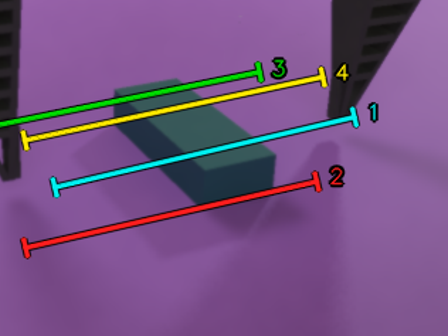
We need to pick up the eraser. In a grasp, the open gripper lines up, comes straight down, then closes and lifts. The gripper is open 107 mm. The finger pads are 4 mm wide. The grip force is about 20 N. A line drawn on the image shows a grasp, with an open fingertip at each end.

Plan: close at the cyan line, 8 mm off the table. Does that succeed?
Yes
